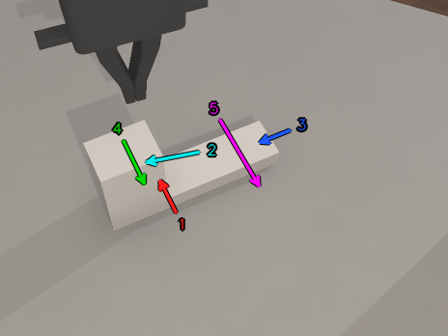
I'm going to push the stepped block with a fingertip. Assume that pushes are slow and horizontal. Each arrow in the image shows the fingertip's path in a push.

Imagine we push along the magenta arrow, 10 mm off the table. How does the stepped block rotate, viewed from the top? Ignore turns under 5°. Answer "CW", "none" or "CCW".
CW
